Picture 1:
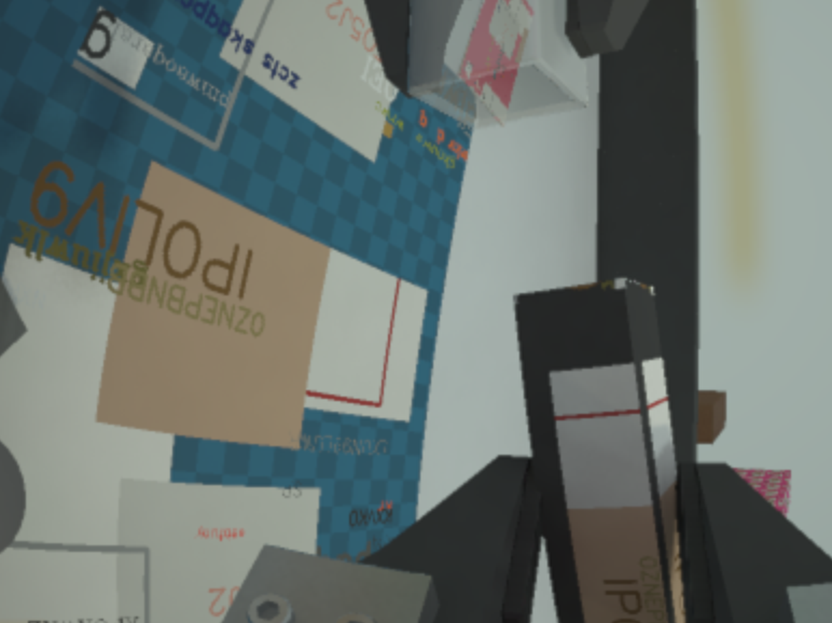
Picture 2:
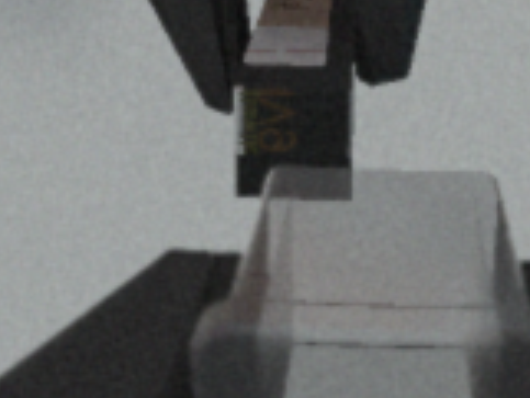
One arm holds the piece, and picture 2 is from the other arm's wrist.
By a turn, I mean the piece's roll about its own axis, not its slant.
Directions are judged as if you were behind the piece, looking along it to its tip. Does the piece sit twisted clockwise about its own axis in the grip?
no
